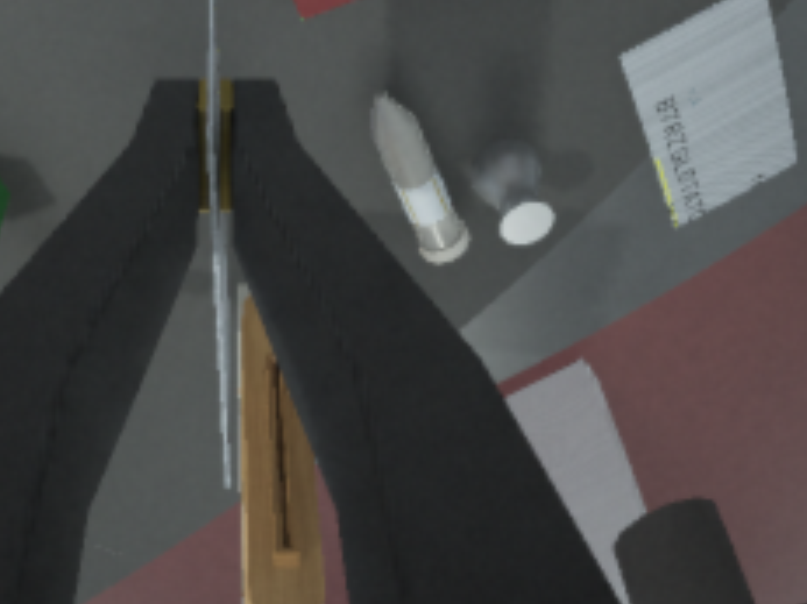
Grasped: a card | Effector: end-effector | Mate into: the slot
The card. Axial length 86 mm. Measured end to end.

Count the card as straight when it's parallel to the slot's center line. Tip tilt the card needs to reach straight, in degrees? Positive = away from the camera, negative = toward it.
+5°
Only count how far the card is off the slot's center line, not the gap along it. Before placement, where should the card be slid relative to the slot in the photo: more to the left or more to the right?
It should be slid more to the right.
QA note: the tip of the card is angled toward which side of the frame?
Right
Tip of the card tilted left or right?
Right
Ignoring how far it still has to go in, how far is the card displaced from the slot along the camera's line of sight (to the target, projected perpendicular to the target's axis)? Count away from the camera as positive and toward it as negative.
+3.7 mm
